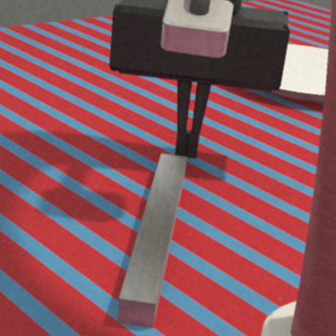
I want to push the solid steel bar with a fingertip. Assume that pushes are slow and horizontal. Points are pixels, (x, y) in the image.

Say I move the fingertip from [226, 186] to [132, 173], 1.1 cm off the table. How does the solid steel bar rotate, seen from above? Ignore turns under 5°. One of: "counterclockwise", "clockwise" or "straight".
counterclockwise
